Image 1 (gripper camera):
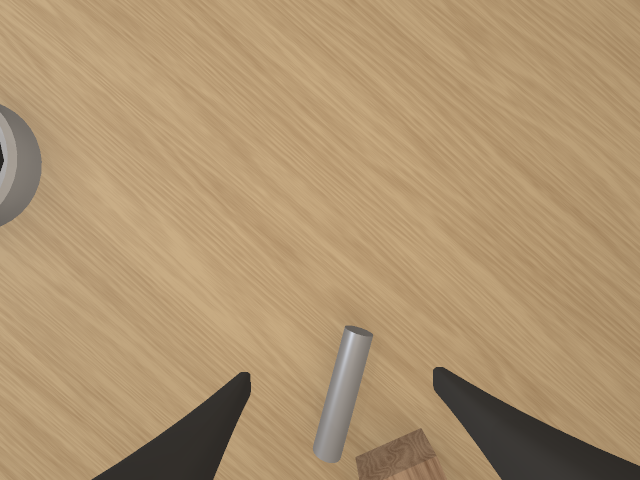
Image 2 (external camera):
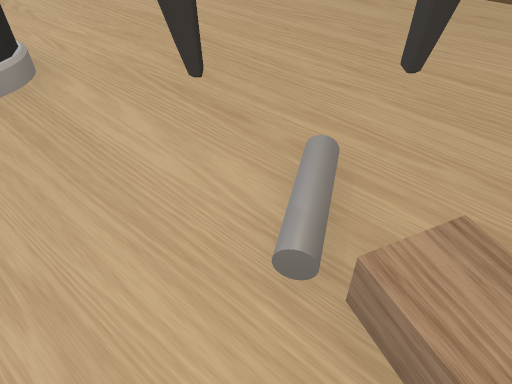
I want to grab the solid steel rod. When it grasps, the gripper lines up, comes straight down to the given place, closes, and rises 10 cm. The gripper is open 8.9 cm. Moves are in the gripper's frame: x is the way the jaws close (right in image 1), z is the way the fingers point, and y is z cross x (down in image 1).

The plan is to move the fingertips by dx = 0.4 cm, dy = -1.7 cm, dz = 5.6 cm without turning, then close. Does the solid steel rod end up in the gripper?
No.
